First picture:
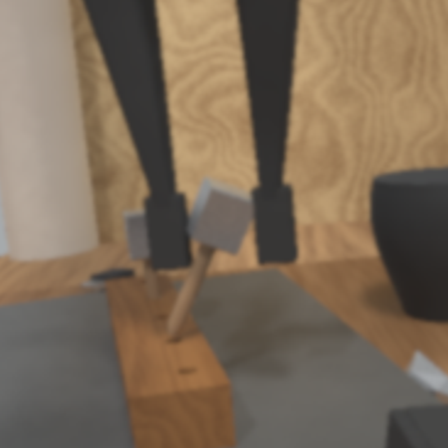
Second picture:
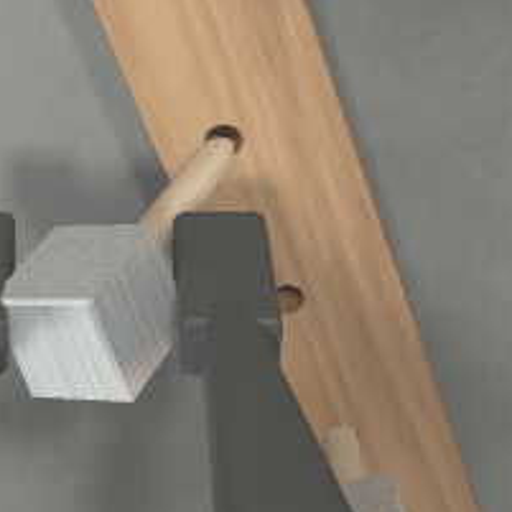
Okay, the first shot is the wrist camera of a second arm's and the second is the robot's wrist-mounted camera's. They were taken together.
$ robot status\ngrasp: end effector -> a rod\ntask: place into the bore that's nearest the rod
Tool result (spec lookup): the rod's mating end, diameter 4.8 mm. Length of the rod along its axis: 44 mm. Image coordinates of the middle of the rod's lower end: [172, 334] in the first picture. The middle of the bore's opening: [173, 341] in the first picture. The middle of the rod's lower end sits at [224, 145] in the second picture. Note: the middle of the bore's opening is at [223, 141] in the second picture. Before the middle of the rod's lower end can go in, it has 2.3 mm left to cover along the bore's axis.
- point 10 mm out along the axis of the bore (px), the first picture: [169, 306]
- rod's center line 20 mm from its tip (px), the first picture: [198, 270]
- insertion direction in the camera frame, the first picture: [0.13, 0.95, 0.28]
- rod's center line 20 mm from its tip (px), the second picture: [157, 229]
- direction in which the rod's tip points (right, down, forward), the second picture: [0.47, -0.50, 0.73]
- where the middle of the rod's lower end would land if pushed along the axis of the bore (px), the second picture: [223, 136]
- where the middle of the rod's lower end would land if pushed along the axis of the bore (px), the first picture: [173, 341]
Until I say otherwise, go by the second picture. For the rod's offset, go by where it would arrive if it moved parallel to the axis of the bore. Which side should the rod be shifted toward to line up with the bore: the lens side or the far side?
the far side
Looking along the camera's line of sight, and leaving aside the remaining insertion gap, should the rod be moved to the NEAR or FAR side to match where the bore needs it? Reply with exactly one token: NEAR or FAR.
FAR
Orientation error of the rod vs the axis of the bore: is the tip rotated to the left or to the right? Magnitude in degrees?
28° right
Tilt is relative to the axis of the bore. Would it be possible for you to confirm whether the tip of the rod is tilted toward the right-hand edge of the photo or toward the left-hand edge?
It is tilted toward the right-hand edge.
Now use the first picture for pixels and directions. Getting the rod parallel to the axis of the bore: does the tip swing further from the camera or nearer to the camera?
nearer
